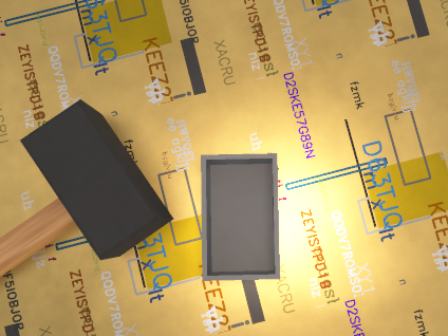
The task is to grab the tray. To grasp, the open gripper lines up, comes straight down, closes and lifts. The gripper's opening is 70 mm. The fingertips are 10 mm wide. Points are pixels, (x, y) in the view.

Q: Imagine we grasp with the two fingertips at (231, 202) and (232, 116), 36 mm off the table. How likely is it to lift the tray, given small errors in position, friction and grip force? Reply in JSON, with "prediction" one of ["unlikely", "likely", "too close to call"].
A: {"prediction": "too close to call"}
